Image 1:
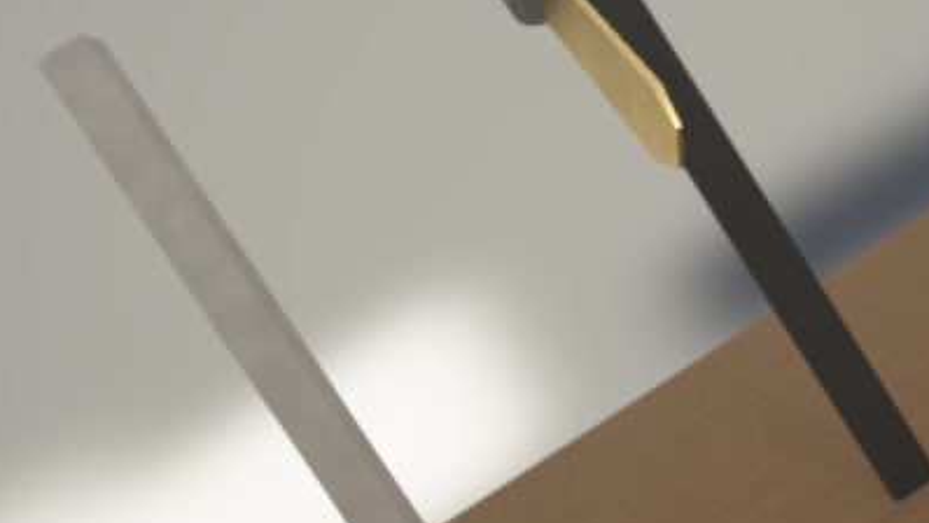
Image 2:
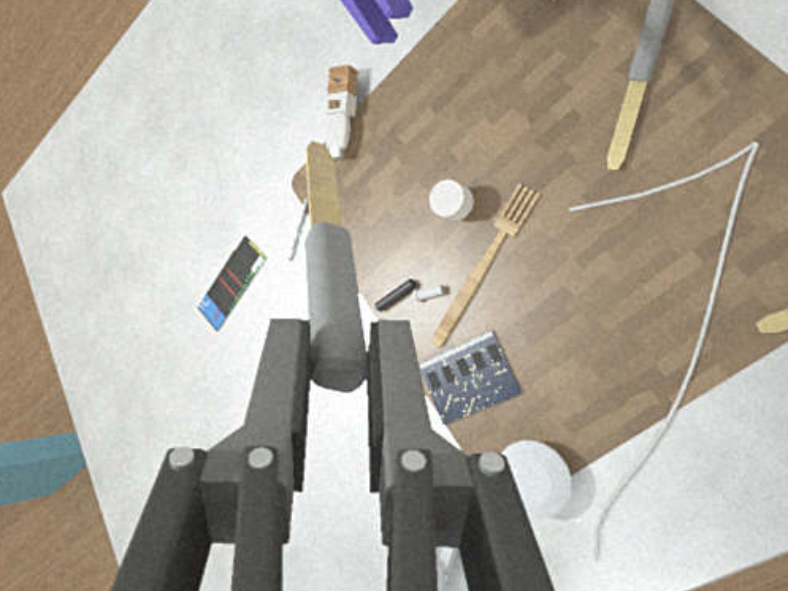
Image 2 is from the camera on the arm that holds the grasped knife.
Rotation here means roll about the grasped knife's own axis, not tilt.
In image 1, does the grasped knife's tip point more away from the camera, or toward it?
Toward

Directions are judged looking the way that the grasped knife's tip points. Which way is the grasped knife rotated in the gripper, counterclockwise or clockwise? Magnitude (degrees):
Clockwise, 22 degrees
